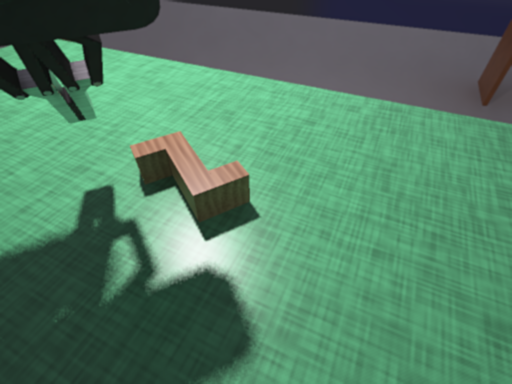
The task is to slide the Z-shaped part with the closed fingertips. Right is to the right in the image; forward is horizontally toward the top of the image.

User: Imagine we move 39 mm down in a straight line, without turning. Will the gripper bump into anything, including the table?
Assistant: No.
